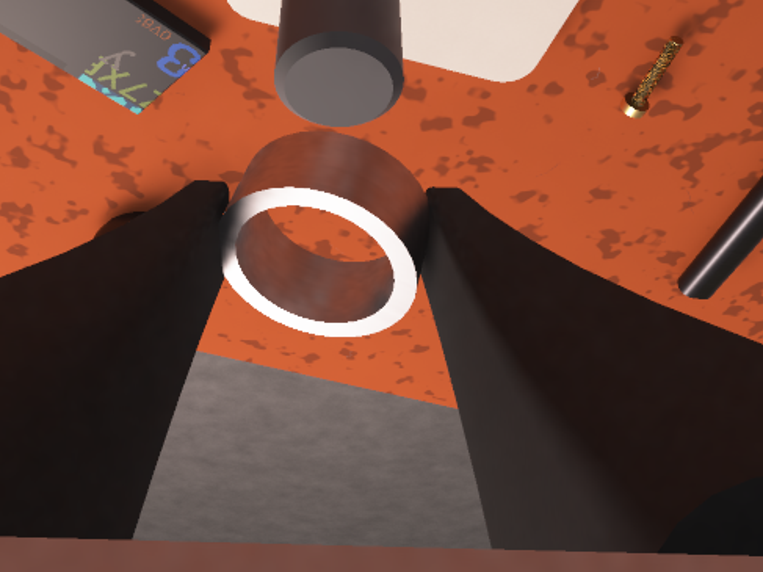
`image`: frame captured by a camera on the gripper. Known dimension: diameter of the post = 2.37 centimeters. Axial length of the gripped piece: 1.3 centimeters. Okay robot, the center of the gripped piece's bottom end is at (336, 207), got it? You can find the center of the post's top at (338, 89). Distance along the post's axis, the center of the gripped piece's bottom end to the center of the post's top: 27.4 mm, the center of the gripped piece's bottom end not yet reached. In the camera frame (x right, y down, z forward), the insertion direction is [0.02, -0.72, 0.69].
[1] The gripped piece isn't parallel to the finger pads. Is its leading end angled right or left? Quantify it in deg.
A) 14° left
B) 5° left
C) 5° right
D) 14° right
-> D
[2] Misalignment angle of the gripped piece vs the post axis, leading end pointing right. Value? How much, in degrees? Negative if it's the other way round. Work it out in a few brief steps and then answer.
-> Leading end at (336, 207)
10 mm back along its center line: (319, 251)
If it were straight, that would be at (334, 259)
The difference has a component of 15.5 px left
At about 6.64 px/mm, that's 15.5 / 6.64 = 2.3 mm
Its tail end leans asin(2.3 / 10) = 13° that way, so its leading end points right
So: 13
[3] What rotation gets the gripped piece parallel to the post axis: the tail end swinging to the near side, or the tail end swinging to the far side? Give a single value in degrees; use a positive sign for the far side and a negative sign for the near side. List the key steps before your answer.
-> Leading end at (336, 207)
10 mm back along its center line: (319, 251)
If it were straight, that would be at (334, 259)
The difference has a component of 5.1 px to the near side
At about 3.91 px/mm, that's 5.1 / 3.91 = 1.3 mm
Its tail end leans asin(1.3 / 10) = 7° that way, so its leading end points to the far side
So: 7
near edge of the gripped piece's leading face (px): (341, 132)
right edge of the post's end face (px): (393, 90)
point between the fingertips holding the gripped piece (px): (325, 228)
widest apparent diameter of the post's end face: 108 px
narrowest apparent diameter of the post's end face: 79 px
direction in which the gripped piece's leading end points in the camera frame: [0.25, -0.60, 0.76]
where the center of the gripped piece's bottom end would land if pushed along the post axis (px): (338, 89)
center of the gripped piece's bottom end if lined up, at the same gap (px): (335, 207)
